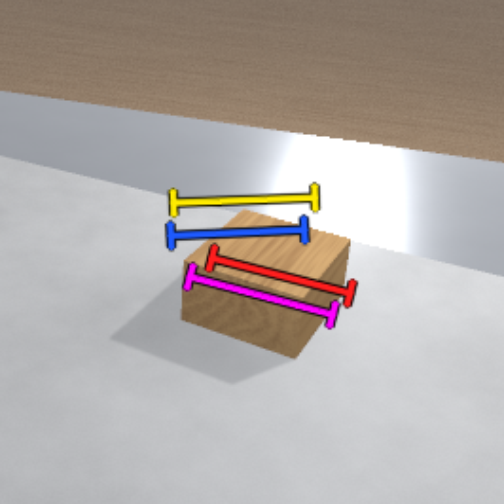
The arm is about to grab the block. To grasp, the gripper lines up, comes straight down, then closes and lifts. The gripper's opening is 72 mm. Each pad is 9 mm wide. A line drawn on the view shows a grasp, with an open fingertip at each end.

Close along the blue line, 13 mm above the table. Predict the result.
The fingers miss it, and close on air.
